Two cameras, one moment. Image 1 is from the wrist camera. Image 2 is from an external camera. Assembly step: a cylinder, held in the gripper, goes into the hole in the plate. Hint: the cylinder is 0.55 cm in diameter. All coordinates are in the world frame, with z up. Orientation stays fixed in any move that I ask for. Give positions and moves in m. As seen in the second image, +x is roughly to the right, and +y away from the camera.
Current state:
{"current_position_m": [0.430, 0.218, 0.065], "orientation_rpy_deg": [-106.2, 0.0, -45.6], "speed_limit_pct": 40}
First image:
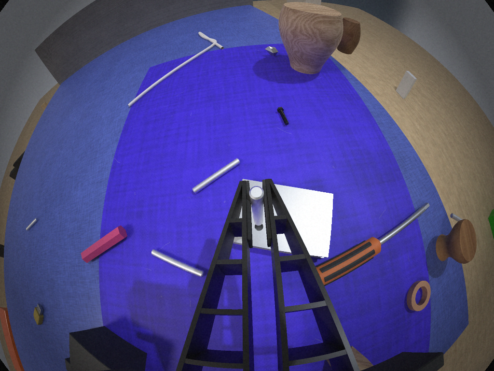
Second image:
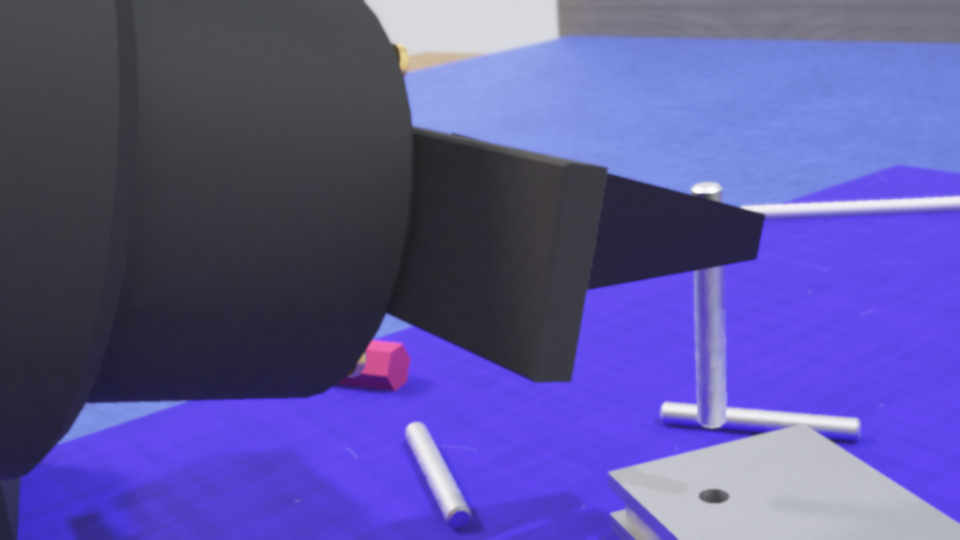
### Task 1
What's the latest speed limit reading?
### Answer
40%
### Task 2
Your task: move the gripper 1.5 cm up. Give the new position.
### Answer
[0.430, 0.218, 0.080]
